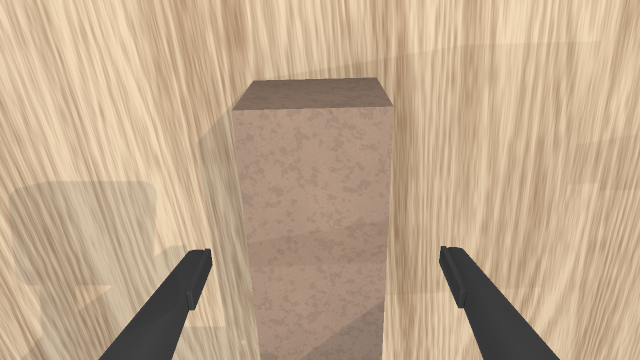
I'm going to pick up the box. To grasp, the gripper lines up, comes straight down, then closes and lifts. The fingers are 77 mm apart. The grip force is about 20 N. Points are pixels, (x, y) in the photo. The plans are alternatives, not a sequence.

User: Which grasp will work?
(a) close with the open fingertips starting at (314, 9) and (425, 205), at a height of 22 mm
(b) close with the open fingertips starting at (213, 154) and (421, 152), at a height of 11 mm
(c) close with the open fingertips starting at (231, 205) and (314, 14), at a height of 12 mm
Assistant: (b)

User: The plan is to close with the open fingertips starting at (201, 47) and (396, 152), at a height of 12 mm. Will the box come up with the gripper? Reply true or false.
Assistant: false

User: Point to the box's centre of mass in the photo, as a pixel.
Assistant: (318, 226)

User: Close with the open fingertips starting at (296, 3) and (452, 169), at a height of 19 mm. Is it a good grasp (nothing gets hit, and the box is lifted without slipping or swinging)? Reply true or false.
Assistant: false

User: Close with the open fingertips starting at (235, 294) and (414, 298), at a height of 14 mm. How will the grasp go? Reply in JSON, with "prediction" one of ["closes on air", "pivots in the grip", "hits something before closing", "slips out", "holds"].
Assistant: {"prediction": "holds"}

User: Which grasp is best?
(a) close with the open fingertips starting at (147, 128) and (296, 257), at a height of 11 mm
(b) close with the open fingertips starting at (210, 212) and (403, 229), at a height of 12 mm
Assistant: (b)
